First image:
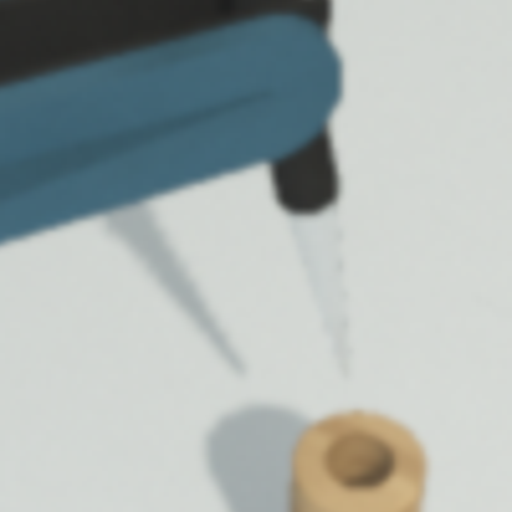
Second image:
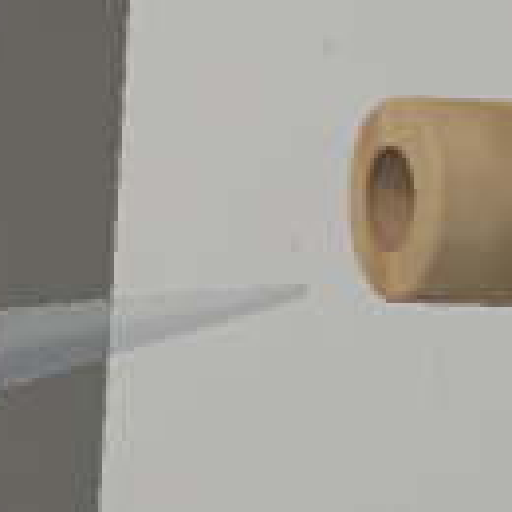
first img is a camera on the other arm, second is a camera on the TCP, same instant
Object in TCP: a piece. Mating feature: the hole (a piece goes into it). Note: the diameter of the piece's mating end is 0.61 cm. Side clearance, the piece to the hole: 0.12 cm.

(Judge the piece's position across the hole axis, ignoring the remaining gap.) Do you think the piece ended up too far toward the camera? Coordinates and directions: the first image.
No
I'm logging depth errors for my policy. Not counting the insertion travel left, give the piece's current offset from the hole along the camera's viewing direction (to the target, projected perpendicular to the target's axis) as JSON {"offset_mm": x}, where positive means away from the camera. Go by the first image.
{"offset_mm": 9.4}
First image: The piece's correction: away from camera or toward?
Toward the camera.
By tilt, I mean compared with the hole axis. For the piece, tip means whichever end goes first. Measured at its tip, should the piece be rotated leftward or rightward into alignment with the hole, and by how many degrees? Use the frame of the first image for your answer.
Leftward, 11°
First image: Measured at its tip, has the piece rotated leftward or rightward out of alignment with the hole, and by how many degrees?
Rightward, 11°
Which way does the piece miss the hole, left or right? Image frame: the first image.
left
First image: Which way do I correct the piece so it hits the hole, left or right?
right
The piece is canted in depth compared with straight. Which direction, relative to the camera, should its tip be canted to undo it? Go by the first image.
Away from the camera
